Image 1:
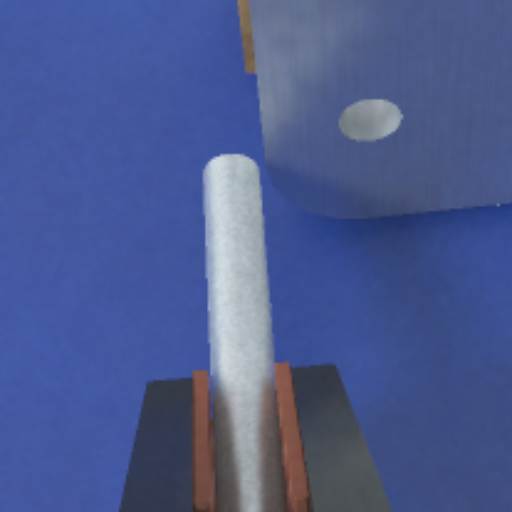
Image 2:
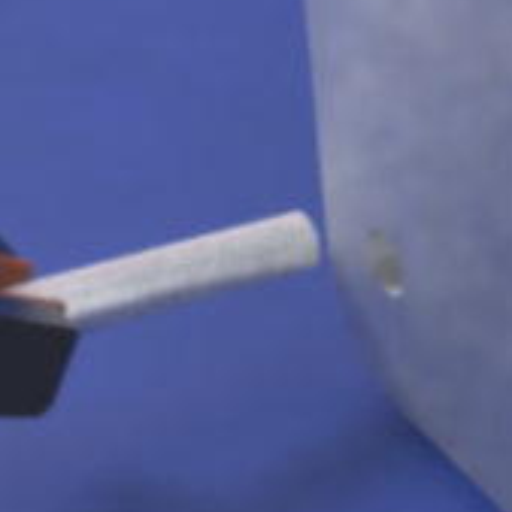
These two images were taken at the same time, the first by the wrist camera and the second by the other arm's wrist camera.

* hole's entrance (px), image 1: (370, 120)
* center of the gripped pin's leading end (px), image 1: (231, 172)
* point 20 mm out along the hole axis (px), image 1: (397, 280)
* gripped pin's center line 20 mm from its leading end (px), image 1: (240, 319)
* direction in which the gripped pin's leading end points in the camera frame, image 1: [-0.10, -0.66, 0.75]
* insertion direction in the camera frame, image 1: [-0.11, -0.74, 0.67]
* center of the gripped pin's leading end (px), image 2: (306, 240)
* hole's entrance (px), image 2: (385, 262)
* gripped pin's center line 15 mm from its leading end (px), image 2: (172, 277)
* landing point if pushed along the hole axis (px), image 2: (310, 239)
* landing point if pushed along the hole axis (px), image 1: (230, 168)

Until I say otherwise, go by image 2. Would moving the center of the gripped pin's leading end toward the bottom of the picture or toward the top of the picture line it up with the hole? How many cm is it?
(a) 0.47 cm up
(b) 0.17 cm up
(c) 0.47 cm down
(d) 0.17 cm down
c

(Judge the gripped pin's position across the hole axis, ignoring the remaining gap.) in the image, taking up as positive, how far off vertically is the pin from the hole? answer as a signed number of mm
+4.7 mm

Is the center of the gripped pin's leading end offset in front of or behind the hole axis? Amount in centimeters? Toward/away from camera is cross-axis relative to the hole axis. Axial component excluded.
1.55 cm behind

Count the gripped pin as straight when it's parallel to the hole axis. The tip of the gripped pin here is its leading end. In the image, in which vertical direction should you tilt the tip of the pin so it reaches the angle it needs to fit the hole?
Up

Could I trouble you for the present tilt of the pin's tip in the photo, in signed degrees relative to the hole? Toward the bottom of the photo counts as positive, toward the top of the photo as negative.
+5°

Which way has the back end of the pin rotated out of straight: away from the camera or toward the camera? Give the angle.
Toward the camera, 4°

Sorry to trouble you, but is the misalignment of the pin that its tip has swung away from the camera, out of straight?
Yes
